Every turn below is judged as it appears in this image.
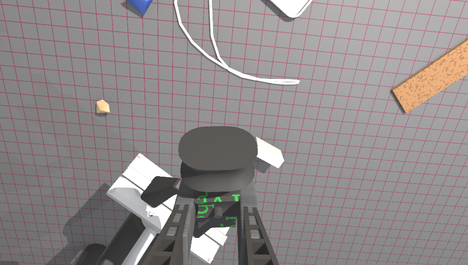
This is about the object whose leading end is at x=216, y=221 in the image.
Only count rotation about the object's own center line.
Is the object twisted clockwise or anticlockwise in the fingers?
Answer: anticlockwise
